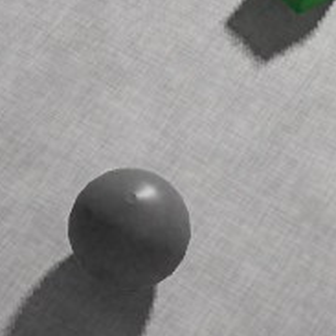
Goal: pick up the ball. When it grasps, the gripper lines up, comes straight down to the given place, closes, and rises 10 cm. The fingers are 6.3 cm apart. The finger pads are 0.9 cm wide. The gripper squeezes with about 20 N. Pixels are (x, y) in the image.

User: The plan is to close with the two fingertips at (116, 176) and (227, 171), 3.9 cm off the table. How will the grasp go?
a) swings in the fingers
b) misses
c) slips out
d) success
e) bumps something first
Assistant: e
